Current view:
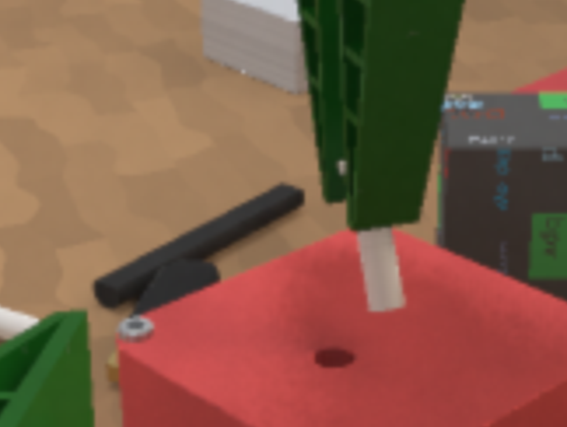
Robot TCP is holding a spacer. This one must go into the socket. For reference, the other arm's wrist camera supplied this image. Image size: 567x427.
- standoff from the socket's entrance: 8.1 mm
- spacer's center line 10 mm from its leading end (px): (378, 254)
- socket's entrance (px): (333, 356)
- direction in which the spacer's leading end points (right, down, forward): [0.17, 0.98, 0.12]
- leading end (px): (387, 307)
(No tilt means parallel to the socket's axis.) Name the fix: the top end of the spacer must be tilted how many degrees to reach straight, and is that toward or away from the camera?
20 degrees toward the camera
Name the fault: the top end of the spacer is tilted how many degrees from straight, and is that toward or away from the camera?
20 degrees away from the camera
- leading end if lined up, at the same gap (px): (333, 318)
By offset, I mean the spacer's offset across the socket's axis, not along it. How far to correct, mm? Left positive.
9.8 mm
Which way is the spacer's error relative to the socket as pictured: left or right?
Right
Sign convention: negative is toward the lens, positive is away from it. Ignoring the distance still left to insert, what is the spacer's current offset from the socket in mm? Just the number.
4.2
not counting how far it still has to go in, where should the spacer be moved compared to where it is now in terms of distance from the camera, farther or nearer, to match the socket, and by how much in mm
nearer, 4.2 mm
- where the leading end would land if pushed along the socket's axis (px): (386, 345)
